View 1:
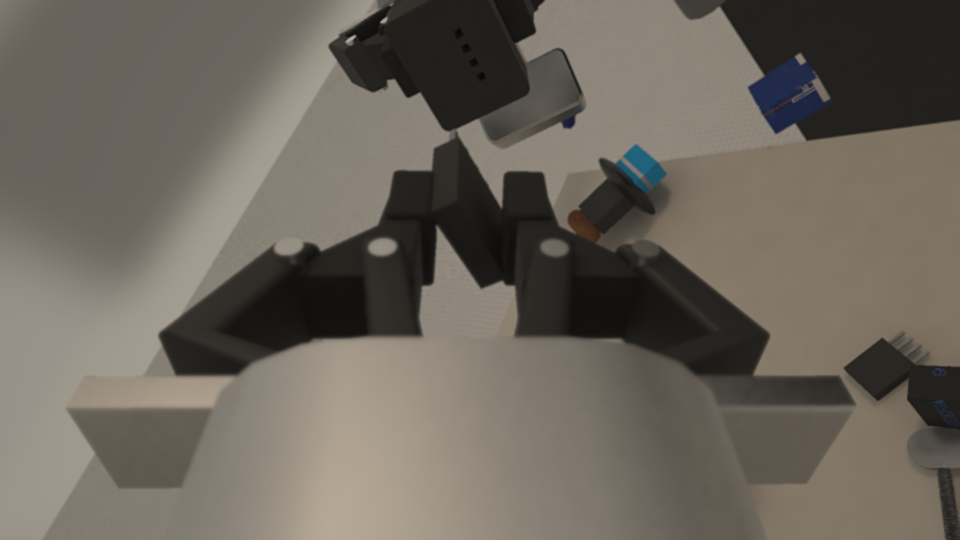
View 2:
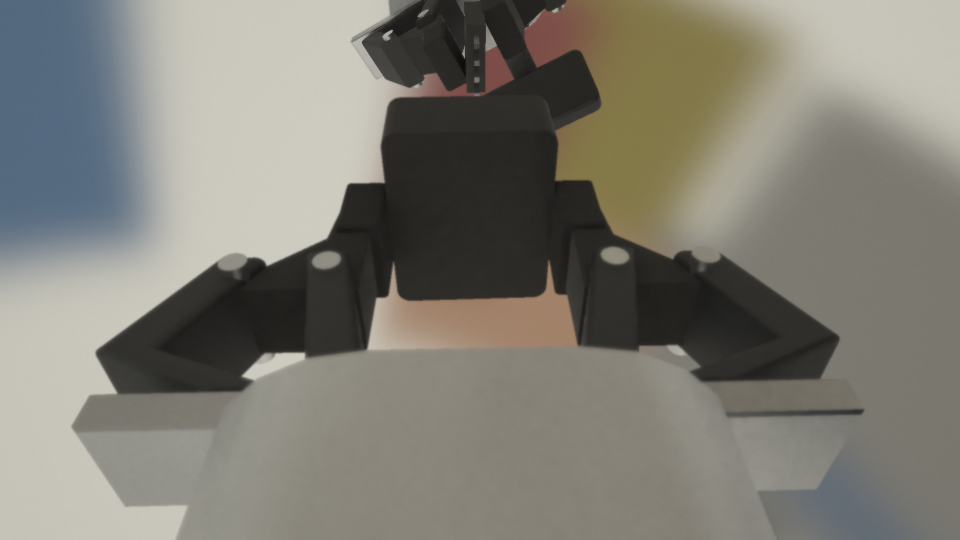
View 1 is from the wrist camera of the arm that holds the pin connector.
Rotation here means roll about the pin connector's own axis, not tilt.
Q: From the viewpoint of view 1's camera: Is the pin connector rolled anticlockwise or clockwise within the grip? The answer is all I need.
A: Anticlockwise
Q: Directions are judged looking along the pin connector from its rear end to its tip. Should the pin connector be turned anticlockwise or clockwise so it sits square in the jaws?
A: Clockwise
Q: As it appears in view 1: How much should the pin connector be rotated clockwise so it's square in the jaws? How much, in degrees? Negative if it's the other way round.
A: 28
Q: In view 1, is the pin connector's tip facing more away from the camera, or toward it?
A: Away
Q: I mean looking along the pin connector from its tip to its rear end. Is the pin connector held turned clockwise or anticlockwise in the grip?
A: Clockwise
